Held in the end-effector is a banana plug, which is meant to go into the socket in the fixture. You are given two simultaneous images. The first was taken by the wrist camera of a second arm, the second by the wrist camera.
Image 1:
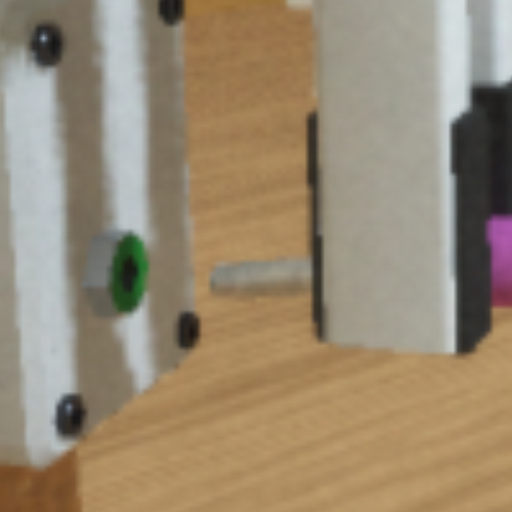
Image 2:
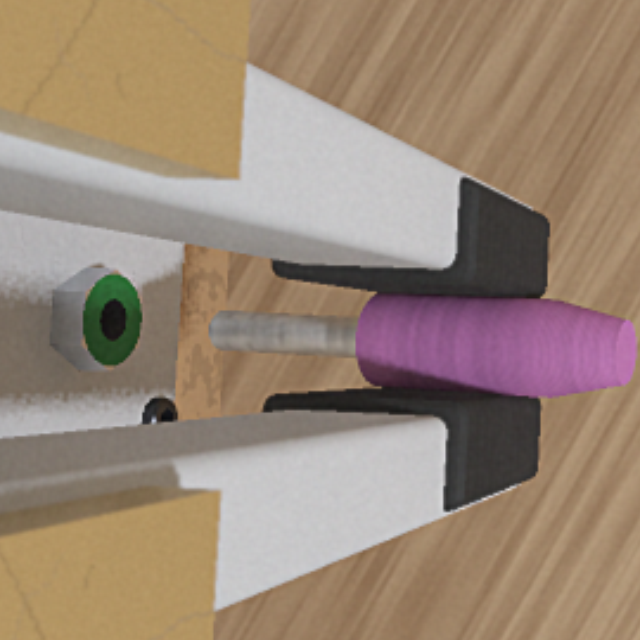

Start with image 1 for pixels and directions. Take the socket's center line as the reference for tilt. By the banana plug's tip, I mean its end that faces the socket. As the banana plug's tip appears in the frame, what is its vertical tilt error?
Tip tilted down
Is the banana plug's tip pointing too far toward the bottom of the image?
Yes
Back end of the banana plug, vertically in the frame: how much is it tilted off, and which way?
8°, up
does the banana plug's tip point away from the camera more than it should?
yes
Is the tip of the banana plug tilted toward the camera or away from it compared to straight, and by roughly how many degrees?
Away from the camera, 3°
